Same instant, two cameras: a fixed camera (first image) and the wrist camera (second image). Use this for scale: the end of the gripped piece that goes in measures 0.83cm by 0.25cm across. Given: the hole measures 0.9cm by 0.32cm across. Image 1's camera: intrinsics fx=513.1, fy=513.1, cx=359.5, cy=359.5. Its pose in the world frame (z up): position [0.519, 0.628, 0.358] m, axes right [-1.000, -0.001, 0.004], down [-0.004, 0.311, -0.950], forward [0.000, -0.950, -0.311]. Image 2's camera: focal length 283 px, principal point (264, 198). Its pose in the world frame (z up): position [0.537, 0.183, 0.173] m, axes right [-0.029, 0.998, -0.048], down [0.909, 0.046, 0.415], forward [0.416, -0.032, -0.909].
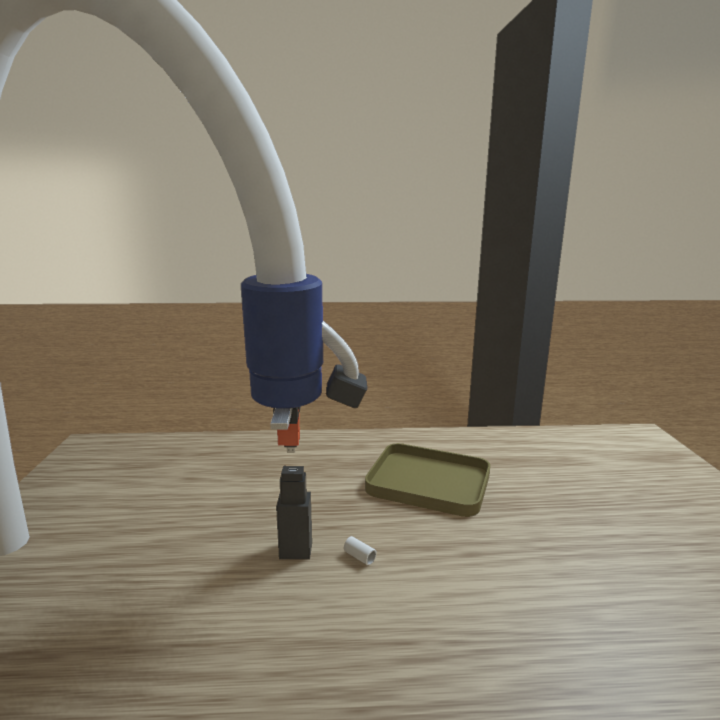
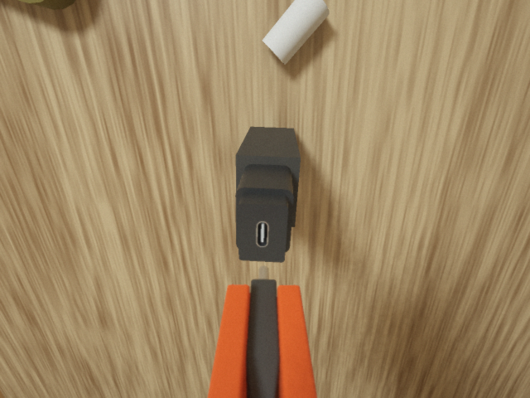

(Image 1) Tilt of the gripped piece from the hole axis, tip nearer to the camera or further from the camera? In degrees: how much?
Further, 2.6 degrees
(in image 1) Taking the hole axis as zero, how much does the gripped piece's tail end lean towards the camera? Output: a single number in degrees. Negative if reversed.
+2.6
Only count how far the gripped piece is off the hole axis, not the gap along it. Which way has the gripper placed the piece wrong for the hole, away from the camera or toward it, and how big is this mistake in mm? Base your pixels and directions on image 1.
Toward the camera, 1.4 mm.
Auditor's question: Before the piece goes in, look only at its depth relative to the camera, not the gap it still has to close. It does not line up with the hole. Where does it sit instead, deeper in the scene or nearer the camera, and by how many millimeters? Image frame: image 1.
Nearer the camera, 1.4 mm
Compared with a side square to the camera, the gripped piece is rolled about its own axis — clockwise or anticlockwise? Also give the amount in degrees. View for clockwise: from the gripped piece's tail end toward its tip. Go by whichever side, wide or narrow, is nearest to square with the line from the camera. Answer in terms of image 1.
Hard to tell from this view: somewhere between 56.0 degrees clockwise and 1.0 degrees clockwise. A closer look or another angle would help.
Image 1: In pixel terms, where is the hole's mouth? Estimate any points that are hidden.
(292, 469)
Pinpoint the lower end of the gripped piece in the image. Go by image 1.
(291, 452)
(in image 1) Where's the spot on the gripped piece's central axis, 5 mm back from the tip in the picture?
(290, 447)
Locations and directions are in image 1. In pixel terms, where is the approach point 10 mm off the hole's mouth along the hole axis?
(292, 460)
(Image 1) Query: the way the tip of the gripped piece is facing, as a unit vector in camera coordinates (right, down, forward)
[-0.01, 0.94, 0.35]
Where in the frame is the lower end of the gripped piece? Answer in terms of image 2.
(263, 278)
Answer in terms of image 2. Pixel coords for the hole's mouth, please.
(262, 234)
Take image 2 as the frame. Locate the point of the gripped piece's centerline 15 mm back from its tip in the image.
(263, 327)
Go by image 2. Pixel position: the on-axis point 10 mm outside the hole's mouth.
(260, 253)
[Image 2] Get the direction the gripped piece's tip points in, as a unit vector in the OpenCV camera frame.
[0.00, -0.41, 0.91]
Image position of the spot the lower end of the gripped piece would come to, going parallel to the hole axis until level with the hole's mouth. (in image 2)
(267, 236)
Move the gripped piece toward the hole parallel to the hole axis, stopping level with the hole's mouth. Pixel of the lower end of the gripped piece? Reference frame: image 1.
(291, 470)
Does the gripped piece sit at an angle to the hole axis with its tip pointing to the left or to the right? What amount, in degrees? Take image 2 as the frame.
Left, 2.6 degrees
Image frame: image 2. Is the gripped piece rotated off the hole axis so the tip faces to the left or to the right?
Left
